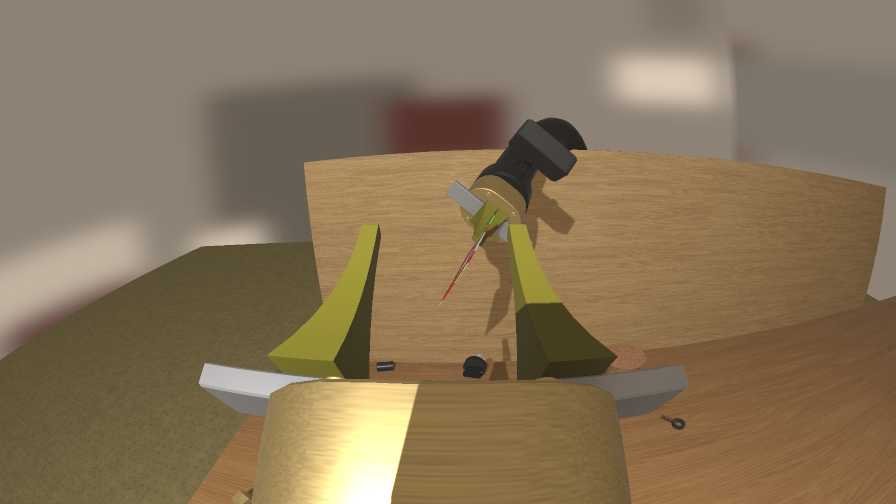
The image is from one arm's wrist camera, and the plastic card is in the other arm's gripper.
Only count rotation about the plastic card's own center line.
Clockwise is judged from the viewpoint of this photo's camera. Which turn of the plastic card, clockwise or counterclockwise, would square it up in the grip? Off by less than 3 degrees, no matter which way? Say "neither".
Clockwise
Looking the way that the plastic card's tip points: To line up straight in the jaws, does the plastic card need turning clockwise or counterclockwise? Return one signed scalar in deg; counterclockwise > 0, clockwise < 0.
+7.5
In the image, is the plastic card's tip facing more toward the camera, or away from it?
Toward
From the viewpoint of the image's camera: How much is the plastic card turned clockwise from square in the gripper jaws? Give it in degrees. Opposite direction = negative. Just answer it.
-7.5
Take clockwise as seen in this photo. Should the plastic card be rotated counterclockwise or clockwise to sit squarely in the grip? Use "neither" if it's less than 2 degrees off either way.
Clockwise
